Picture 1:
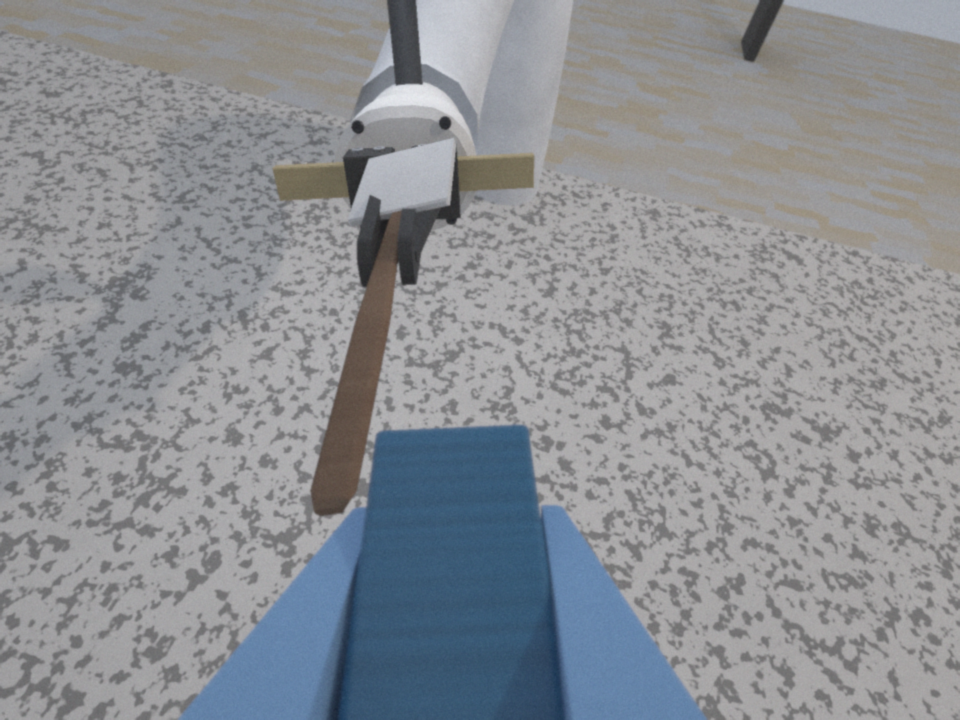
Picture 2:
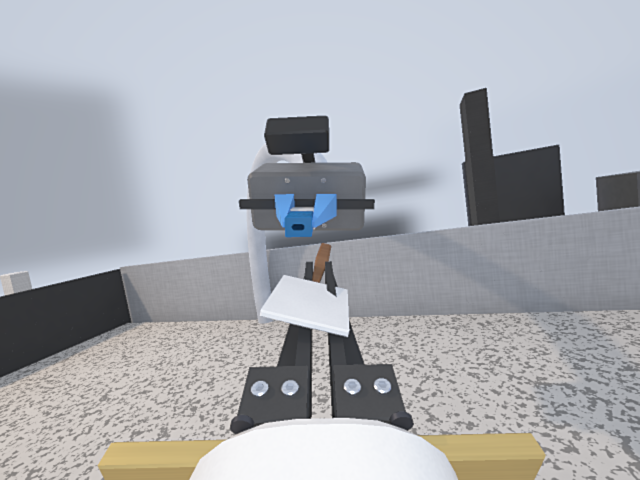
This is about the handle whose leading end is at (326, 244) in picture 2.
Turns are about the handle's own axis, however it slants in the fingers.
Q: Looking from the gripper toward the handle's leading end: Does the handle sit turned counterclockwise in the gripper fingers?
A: no
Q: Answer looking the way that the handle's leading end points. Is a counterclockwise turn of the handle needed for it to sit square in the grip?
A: yes
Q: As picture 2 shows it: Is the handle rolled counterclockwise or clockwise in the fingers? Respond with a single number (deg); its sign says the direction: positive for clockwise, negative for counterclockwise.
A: 13
